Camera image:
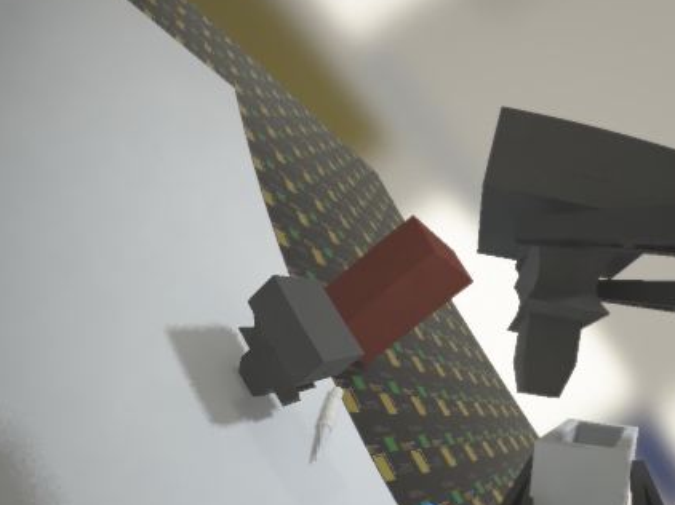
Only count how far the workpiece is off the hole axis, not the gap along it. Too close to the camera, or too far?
Too far.
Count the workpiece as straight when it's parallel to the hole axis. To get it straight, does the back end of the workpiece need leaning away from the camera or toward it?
Toward the camera
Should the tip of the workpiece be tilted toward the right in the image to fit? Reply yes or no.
yes
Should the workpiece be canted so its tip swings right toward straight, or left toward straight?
Right
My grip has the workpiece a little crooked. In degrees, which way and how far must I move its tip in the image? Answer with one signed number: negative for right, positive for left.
-2.5°
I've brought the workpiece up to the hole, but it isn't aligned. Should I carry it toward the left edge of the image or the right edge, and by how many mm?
The right edge, 17.2 mm
